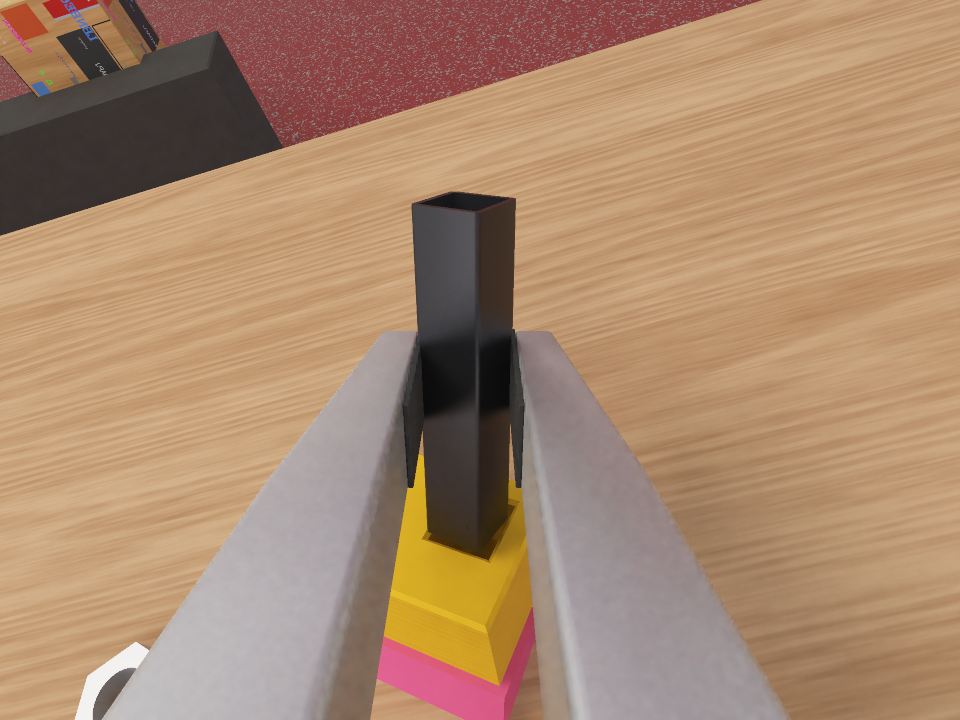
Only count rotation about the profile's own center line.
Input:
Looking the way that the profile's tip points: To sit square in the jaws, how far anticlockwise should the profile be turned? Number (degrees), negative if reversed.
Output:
30
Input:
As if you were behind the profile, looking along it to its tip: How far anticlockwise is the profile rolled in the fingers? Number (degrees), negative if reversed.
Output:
-30
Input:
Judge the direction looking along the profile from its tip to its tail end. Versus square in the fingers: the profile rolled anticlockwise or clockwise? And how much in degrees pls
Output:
Anticlockwise, 30 deg
